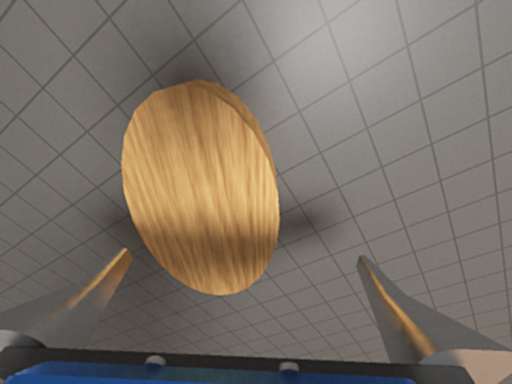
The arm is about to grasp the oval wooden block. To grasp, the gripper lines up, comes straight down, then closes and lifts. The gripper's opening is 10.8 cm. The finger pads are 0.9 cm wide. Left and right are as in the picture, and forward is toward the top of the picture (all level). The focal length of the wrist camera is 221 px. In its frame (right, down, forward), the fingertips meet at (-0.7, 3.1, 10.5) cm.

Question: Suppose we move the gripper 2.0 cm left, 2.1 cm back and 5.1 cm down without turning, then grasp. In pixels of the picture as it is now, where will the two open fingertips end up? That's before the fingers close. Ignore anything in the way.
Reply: (149, 221) and (297, 224)

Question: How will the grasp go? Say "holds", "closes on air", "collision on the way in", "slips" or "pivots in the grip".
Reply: holds

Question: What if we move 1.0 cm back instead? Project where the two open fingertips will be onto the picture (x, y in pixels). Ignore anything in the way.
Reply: (136, 268) and (352, 274)

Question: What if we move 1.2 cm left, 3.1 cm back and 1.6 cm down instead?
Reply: (139, 269) and (314, 275)

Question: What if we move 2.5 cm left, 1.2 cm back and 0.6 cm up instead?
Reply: (82, 279) and (303, 286)

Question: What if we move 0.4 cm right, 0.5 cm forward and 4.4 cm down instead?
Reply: (170, 196) and (341, 199)
